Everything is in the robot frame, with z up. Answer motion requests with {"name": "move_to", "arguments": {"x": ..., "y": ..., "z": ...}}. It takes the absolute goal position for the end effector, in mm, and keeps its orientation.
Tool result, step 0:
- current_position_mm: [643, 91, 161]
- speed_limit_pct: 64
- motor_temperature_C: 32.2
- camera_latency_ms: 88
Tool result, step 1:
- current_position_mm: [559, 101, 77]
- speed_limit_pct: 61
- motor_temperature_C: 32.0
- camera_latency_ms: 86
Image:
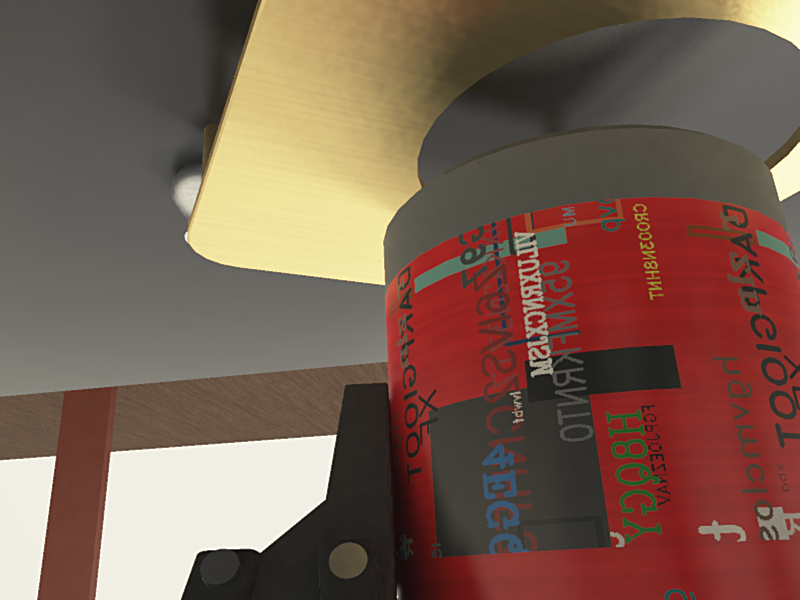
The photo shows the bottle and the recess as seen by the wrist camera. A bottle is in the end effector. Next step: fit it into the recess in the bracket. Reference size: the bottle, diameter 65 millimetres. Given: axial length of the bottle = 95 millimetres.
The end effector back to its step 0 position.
{"name": "move_to", "arguments": {"x": 643, "y": 91, "z": 161}}
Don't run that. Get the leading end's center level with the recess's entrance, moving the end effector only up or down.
{"name": "move_to", "arguments": {"x": 559, "y": 101, "z": 65}}
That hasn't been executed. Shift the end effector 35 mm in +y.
{"name": "move_to", "arguments": {"x": 559, "y": 136, "z": 77}}
